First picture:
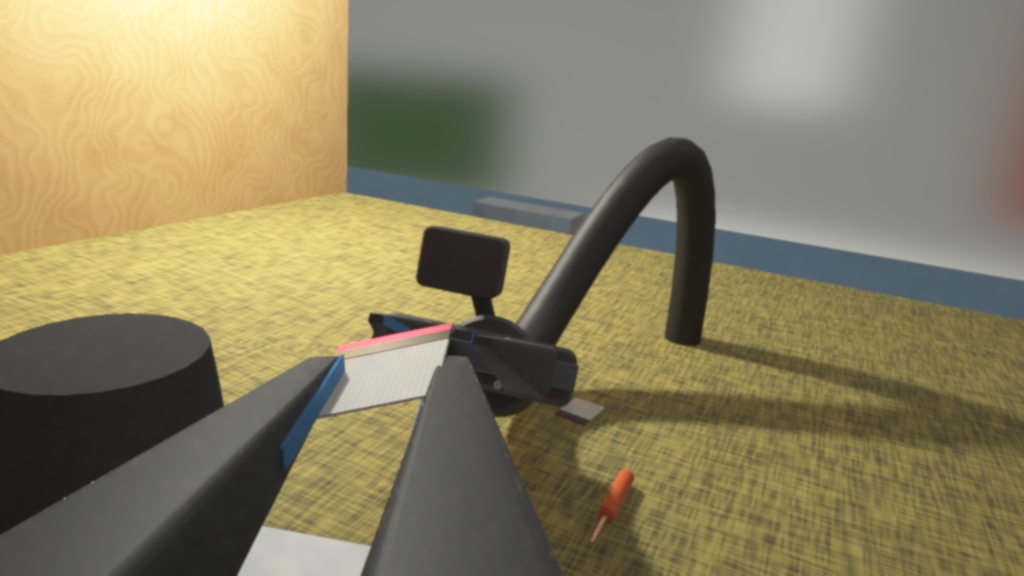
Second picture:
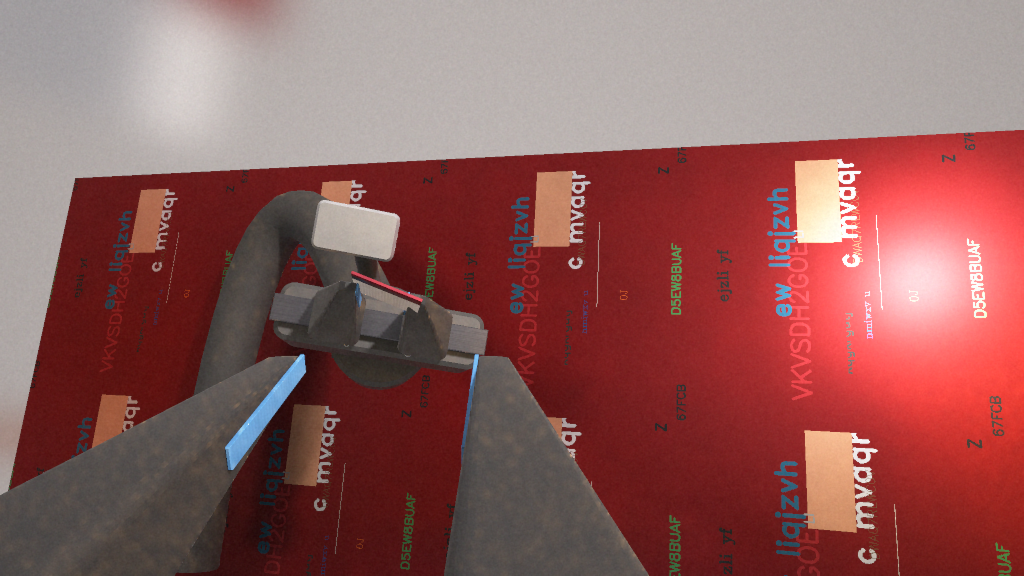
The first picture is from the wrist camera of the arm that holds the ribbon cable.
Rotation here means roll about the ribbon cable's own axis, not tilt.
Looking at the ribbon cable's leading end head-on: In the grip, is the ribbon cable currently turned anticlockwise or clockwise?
clockwise
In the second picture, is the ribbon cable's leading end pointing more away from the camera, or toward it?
toward
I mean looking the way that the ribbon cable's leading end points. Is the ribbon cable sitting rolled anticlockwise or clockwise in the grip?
anticlockwise
